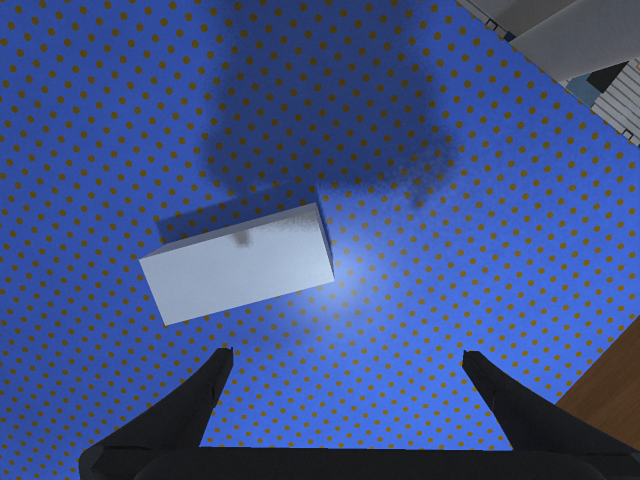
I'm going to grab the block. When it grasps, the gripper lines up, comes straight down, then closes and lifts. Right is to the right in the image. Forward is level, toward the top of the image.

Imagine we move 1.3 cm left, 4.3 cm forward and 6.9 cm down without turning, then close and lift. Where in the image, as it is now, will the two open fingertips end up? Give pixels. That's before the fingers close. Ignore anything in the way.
(235, 211) and (395, 213)

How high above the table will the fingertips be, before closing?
4.0 cm

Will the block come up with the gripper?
No
